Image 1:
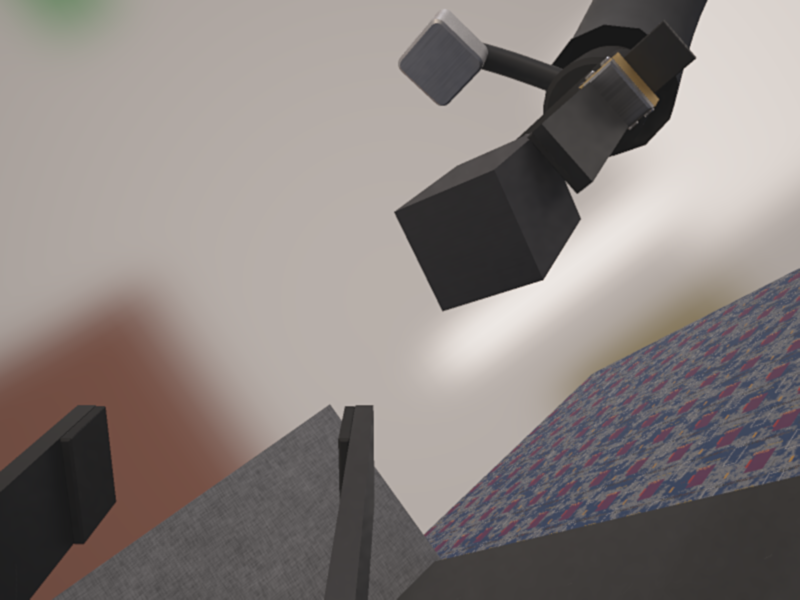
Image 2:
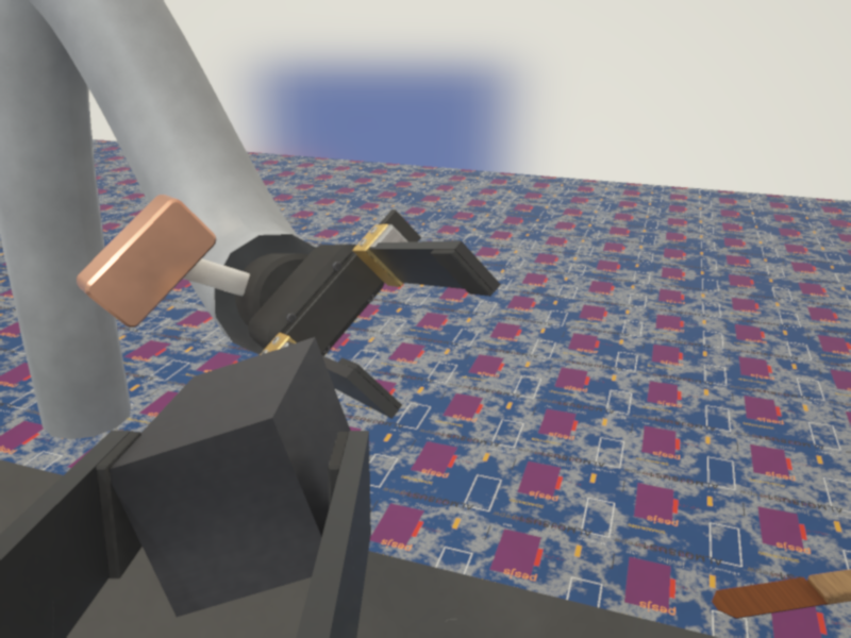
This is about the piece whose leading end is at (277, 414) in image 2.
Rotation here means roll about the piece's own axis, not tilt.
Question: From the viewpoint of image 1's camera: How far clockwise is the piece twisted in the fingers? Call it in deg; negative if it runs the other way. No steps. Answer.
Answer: 18
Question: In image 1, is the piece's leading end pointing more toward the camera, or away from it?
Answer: Toward
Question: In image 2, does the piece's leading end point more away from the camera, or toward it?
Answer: Away
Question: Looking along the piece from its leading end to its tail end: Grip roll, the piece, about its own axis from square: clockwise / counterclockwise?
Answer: Clockwise
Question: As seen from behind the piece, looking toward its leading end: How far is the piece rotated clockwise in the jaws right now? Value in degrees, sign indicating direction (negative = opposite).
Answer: -18
